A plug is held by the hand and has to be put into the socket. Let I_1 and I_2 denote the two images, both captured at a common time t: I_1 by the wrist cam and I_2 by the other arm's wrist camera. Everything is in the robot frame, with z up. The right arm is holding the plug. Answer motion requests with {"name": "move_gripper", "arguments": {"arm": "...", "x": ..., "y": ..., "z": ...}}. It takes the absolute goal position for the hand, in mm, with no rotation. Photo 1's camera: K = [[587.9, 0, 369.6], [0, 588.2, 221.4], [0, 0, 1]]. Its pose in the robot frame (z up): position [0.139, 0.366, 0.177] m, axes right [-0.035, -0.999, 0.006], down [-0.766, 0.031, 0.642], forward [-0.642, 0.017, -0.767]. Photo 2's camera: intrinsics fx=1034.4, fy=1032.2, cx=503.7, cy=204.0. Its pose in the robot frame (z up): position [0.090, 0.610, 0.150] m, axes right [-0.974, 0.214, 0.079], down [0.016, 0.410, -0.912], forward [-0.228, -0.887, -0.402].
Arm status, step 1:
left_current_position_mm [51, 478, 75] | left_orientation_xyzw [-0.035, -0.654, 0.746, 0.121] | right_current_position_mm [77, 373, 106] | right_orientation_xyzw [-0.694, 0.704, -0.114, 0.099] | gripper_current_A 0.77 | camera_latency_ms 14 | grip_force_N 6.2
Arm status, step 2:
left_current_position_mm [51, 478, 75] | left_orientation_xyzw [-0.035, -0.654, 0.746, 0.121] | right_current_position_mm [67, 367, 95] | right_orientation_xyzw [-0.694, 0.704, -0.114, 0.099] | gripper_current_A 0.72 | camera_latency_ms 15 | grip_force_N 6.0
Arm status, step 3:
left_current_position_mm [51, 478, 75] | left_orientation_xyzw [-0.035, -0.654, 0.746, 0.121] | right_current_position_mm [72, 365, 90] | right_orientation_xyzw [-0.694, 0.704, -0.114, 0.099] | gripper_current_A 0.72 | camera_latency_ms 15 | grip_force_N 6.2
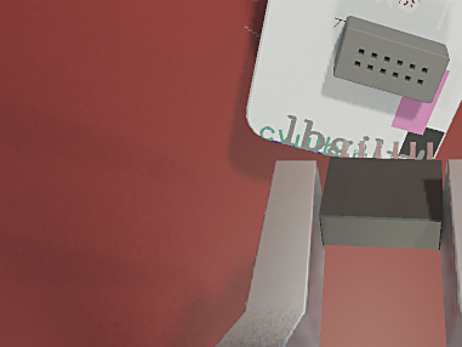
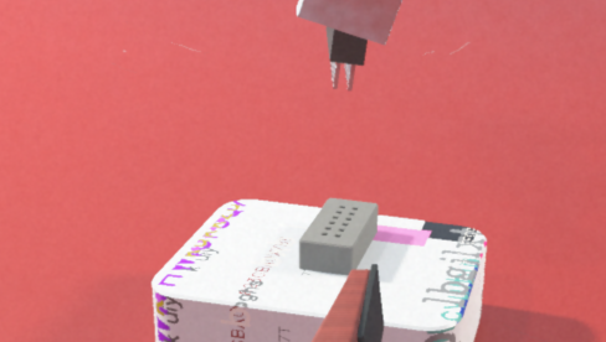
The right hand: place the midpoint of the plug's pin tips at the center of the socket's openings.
{"name": "move_gripper", "arguments": {"arm": "right", "x": 71, "y": 363, "z": 50}}
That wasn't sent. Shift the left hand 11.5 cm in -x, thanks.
{"name": "move_gripper", "arguments": {"arm": "left", "x": -64, "y": 478, "z": 75}}
